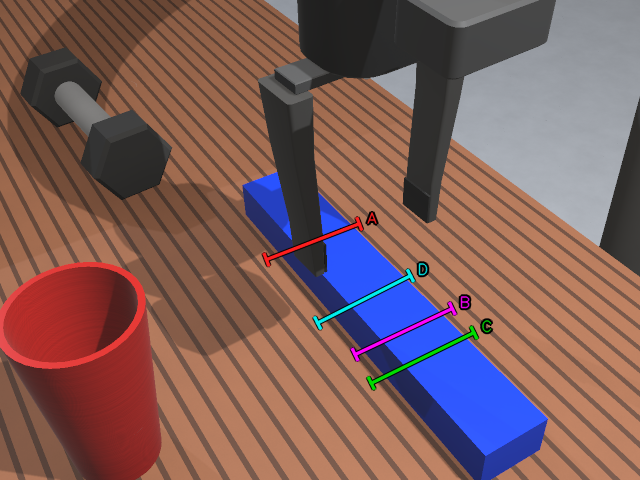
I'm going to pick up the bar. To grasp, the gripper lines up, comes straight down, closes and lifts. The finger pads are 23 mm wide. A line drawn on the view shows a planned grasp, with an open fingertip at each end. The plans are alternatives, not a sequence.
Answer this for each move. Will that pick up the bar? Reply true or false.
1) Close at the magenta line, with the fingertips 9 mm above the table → true
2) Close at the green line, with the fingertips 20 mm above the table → true
